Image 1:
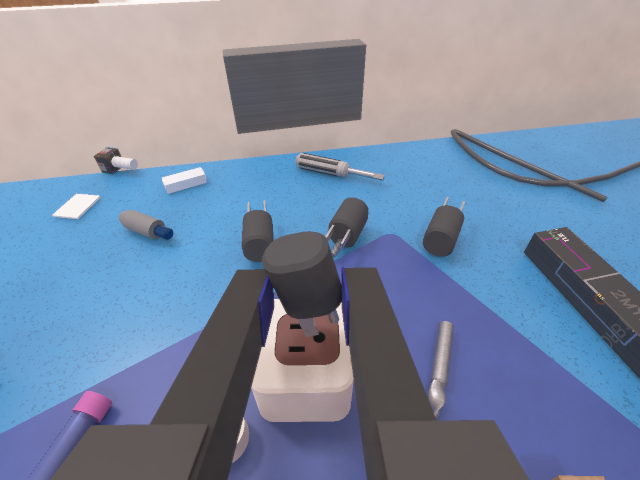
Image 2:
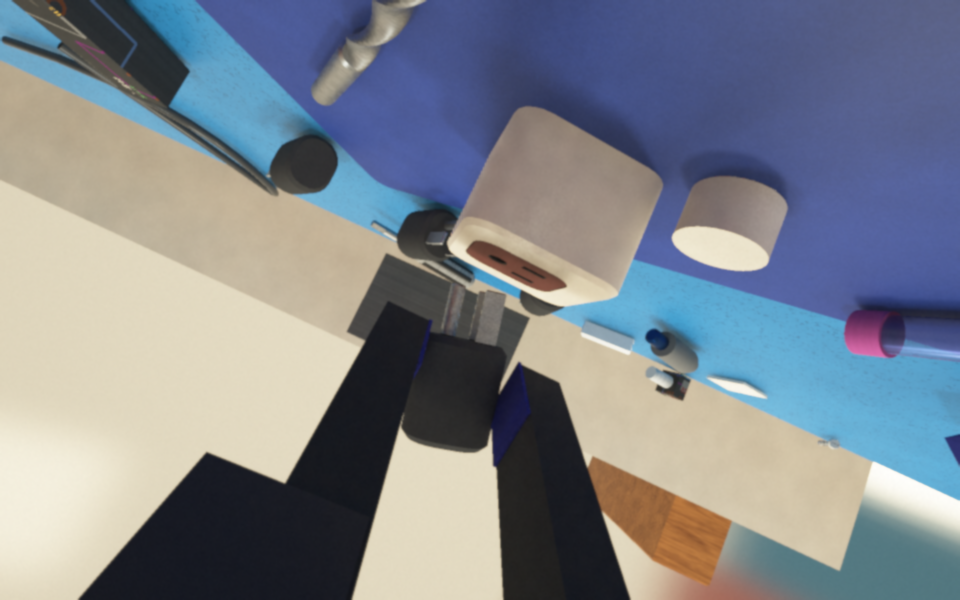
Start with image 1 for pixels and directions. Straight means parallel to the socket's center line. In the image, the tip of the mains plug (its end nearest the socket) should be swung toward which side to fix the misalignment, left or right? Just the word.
left

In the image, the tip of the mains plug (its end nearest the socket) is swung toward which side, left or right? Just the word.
right

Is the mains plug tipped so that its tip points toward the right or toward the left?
Its tip points toward the right.

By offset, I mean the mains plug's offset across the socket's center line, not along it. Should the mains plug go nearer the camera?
Yes

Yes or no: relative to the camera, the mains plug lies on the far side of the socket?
Yes

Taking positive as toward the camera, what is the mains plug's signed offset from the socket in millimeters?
-1.1 mm

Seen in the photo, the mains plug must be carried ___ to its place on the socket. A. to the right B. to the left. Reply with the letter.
B

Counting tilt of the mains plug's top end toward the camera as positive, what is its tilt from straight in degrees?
-5°

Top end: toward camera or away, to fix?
toward
